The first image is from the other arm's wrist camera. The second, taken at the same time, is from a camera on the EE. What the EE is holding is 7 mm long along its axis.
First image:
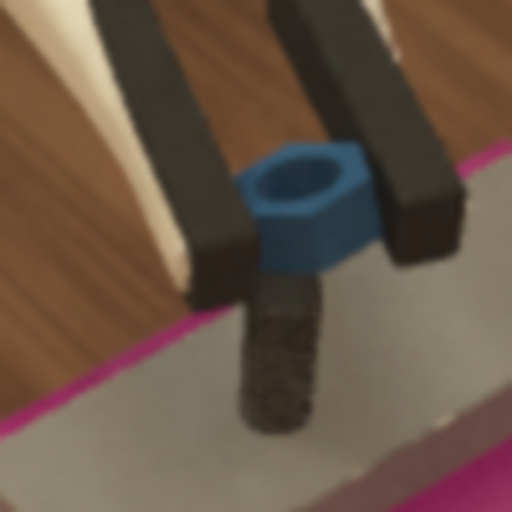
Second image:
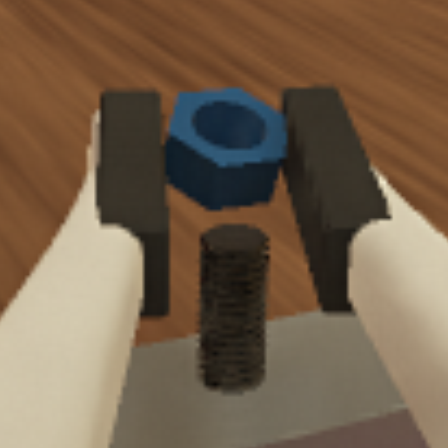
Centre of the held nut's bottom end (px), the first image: [312, 239]
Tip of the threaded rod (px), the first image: [284, 285]
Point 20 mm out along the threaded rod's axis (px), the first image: [295, 134]
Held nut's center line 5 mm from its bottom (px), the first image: [302, 194]
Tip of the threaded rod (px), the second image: [234, 236]
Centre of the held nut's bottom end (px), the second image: [218, 172]
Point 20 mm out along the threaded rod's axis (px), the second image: [238, 70]
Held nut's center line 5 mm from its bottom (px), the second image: [226, 138]
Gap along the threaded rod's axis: 7.4 mm
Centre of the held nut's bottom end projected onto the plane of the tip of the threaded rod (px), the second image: [217, 231]
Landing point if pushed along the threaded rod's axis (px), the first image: [307, 292]

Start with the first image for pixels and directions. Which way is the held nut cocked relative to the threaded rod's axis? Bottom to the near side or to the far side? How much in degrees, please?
14° to the near side

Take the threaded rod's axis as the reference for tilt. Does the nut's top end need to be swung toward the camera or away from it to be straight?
The top end needs to be swung toward the camera.

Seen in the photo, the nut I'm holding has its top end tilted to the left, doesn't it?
Yes

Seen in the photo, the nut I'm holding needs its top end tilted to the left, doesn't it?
No

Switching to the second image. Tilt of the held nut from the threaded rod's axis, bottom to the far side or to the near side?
Far side

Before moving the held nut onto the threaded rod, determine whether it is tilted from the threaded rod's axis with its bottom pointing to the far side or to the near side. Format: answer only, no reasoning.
Far side
